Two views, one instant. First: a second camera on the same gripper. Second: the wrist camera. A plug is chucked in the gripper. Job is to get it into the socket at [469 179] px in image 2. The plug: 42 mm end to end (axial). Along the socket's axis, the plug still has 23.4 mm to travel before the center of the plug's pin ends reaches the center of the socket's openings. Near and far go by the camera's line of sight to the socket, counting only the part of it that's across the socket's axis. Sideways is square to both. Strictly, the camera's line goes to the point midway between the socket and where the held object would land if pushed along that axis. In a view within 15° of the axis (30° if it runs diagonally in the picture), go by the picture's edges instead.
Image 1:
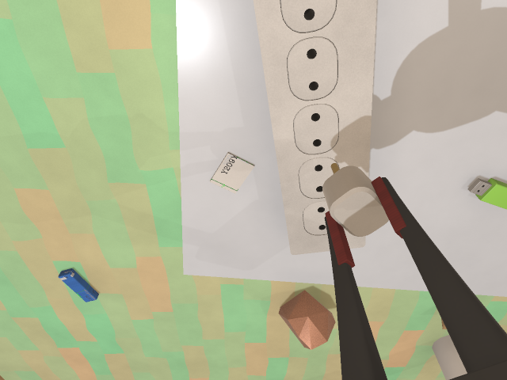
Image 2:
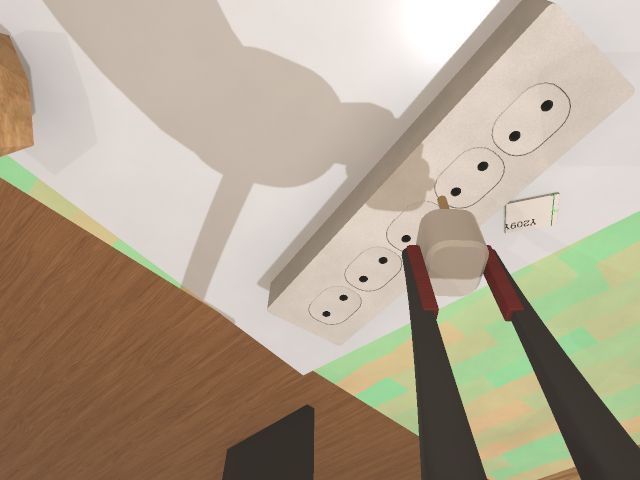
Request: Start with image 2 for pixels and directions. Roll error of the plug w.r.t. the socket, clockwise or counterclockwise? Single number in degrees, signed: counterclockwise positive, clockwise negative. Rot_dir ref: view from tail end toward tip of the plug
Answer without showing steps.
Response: +36
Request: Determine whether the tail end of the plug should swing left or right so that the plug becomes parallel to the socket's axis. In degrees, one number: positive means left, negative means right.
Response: -4
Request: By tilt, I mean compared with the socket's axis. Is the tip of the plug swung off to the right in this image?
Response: Yes.
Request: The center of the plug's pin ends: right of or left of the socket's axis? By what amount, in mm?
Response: 21.3 mm left
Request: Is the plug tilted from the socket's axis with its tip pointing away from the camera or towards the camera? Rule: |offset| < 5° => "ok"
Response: ok
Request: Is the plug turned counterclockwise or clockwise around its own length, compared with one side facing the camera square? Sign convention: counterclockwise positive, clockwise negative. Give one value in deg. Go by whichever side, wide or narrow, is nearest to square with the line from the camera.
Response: -22
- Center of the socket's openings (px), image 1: [319, 178]
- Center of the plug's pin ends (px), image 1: [343, 174]
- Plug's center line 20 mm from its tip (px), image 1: [351, 192]
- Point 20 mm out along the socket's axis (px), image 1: [323, 195]
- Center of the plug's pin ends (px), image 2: [438, 214]
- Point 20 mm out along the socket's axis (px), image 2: [480, 198]
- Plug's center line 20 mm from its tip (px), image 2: [445, 239]
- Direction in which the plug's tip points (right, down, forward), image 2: [0.05, -0.63, 0.77]
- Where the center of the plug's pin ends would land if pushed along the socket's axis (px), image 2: [428, 190]
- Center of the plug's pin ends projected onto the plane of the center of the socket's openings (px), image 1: [336, 155]
